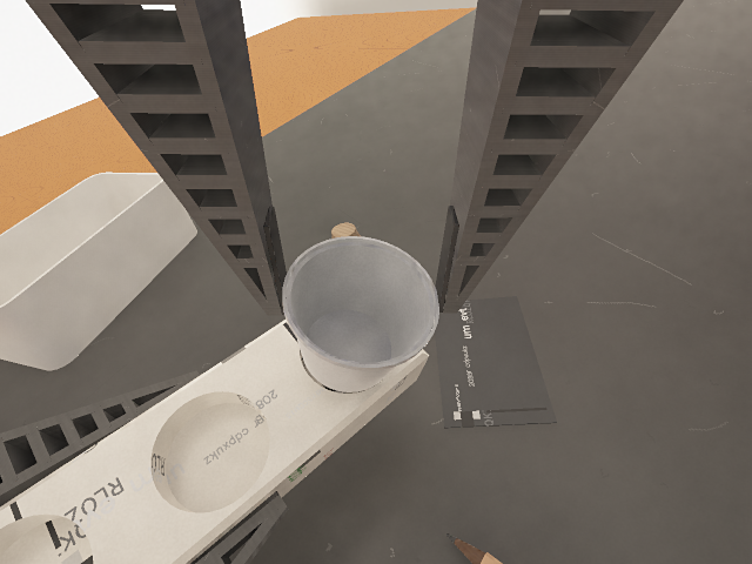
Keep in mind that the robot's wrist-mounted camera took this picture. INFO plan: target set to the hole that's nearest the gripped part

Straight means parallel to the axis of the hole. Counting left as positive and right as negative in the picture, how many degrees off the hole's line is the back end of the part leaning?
-5°

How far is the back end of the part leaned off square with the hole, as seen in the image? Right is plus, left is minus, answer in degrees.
5°

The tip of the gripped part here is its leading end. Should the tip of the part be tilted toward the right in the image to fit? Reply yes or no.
yes

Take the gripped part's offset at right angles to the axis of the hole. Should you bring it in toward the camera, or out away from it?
Out away from it

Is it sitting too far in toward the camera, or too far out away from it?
Too far in toward the camera

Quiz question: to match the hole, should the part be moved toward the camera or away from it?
Away from it

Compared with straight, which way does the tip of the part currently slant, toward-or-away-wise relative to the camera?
Toward the camera
